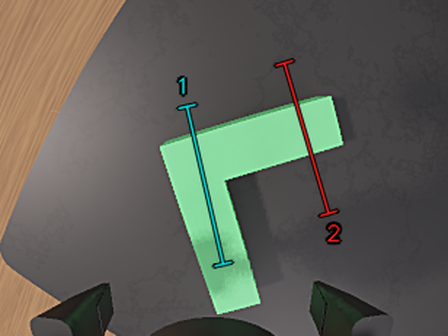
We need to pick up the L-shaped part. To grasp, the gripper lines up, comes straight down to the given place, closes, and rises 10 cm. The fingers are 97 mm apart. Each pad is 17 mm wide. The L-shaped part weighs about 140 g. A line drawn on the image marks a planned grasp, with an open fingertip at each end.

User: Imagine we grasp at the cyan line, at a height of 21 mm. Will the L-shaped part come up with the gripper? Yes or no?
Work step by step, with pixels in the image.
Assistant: Open fingertips: (187, 106) and (223, 264)
Way in: a finger hits the L-shaped part at (238, 269).
Answer: No
